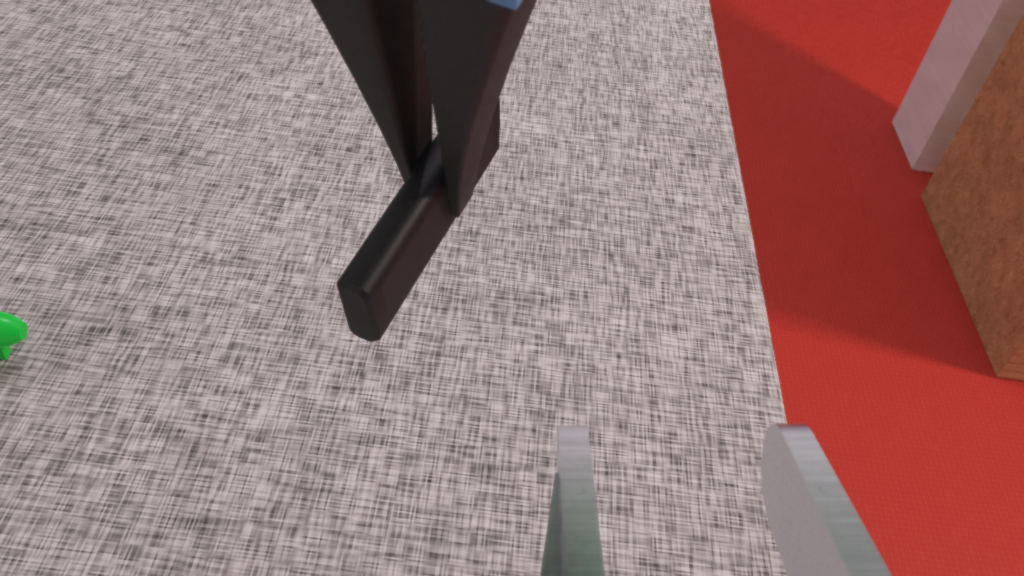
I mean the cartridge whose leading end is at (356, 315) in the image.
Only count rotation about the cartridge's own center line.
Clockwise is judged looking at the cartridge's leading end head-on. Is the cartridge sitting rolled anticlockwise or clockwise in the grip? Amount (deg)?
anticlockwise, 1 degree
